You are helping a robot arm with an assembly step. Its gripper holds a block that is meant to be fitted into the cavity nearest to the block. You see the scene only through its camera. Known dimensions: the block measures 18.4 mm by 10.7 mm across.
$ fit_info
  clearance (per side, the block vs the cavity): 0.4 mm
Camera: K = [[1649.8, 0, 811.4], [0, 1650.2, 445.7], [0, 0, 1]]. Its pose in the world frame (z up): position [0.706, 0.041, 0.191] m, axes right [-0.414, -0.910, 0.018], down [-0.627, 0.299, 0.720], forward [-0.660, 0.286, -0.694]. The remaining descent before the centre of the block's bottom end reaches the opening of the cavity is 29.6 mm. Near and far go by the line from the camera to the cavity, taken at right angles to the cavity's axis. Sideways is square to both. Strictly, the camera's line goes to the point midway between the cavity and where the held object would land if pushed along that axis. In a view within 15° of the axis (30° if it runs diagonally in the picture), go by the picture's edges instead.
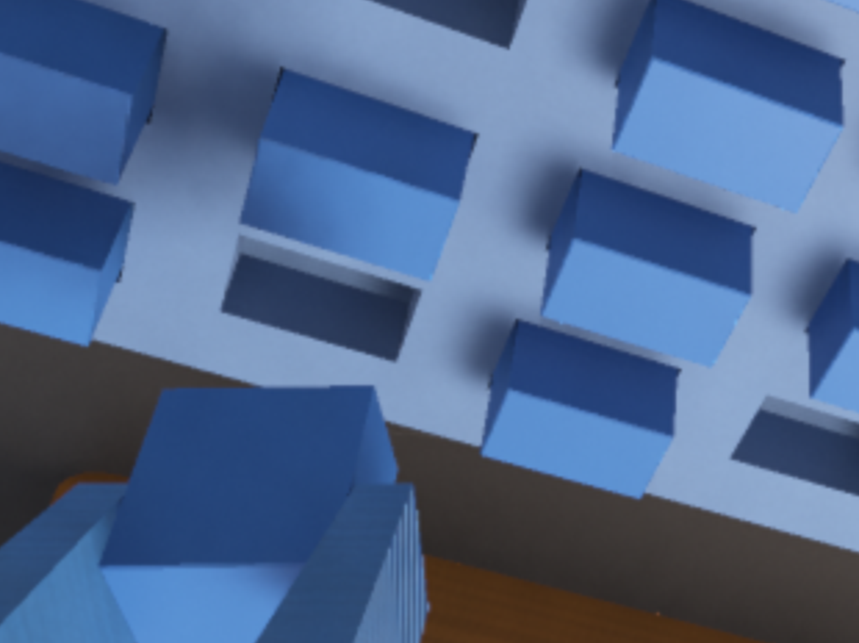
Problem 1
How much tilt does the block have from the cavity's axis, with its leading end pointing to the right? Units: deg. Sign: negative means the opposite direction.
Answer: 0
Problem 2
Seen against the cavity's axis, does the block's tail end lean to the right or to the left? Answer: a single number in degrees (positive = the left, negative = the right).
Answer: 0
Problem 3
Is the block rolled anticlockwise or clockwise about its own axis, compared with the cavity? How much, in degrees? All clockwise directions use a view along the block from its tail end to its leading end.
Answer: Anticlockwise, 24 degrees
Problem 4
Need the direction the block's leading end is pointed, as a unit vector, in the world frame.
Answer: [0.00, 0.00, -1.00]
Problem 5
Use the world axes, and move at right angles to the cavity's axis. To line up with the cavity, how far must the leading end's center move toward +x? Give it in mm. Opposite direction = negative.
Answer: -7.8
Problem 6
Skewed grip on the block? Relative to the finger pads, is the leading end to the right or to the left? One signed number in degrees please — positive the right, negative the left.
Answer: -1
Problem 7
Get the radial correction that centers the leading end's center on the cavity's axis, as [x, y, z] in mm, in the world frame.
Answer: [-7.8, 8.6, 0.0]
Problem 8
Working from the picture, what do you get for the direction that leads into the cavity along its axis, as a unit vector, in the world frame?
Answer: [0.00, 0.00, -1.00]
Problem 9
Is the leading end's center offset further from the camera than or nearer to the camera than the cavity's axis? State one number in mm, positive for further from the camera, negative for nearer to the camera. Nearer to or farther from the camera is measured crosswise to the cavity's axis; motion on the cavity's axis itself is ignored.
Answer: -11.6
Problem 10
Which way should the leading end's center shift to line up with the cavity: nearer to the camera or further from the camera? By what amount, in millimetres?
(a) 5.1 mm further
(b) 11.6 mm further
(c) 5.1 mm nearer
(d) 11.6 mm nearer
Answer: b
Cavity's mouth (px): [320, 300]
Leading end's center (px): [283, 428]
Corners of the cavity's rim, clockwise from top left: [238, 234], [422, 289], [396, 362], [219, 311]
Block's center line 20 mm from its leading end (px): [233, 604]
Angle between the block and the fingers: 21 degrees
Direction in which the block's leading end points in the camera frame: [-0.02, -0.72, 0.69]
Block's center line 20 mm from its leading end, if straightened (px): [233, 604]
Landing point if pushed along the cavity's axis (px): [343, 221]
